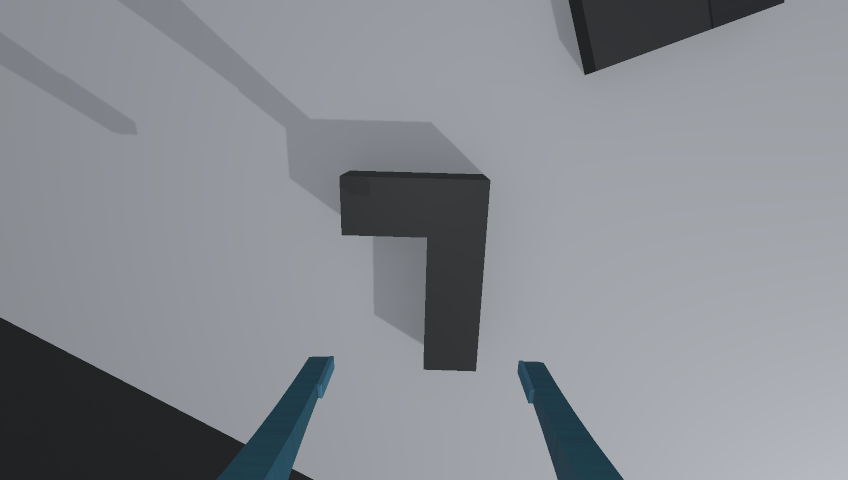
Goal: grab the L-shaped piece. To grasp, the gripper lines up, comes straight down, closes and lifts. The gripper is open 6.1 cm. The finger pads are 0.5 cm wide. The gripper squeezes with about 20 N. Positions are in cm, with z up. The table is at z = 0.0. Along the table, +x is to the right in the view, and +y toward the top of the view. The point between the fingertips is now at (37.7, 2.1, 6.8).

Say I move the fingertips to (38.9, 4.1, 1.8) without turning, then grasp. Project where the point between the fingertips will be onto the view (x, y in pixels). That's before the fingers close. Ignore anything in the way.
(453, 257)

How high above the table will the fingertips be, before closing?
1.8 cm

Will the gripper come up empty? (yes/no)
no

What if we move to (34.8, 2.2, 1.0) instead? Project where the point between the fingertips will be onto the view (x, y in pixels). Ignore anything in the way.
(365, 287)

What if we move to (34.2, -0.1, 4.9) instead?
(338, 380)

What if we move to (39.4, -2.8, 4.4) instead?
(464, 427)

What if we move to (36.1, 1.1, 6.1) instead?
(381, 373)
